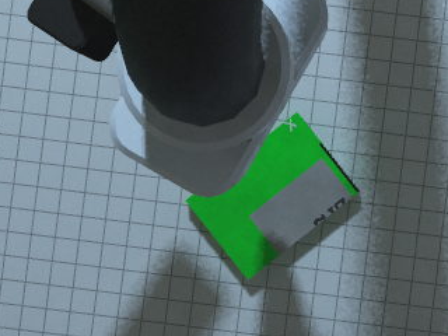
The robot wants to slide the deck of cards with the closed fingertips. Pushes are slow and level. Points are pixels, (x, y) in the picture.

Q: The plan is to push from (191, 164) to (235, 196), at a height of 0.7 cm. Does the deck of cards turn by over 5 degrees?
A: Yes

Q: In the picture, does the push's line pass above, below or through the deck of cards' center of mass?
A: Below it

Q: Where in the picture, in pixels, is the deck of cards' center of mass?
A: (273, 195)

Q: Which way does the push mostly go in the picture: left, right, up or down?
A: right
